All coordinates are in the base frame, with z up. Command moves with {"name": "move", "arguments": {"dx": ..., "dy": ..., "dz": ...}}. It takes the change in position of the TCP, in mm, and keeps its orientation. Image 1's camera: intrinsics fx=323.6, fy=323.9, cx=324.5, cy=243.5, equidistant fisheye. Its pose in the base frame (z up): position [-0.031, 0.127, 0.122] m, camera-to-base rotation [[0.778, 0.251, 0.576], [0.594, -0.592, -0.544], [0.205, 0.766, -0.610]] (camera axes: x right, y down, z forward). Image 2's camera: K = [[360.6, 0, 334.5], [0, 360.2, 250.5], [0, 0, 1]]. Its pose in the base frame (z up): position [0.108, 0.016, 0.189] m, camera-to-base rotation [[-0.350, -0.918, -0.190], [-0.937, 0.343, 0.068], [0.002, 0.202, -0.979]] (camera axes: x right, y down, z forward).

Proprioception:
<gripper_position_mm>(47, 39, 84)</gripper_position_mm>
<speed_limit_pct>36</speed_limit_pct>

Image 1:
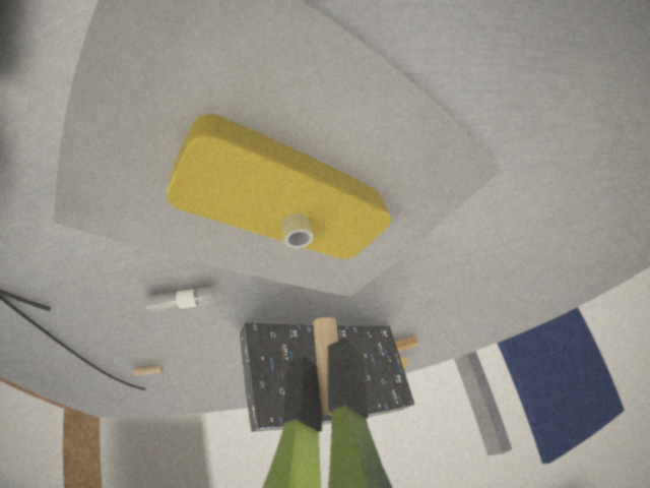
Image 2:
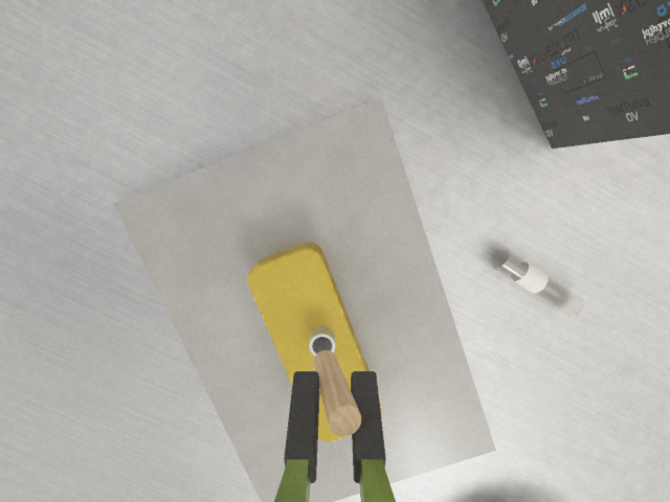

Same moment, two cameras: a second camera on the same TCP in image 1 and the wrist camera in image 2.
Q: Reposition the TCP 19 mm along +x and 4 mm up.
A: {"name": "move", "arguments": {"dx": 19, "dy": 0, "dz": 4}}
